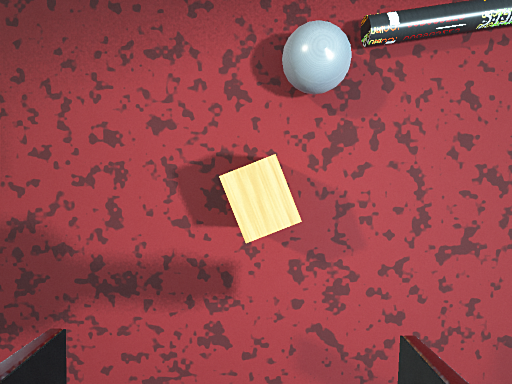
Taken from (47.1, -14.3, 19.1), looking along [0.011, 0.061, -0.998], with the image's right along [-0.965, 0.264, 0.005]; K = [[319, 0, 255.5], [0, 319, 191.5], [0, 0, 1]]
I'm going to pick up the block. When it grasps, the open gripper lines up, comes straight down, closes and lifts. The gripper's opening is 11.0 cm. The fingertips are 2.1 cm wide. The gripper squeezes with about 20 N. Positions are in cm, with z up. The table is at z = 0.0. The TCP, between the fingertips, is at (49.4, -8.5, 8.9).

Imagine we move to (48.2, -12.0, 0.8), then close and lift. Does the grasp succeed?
Yes.
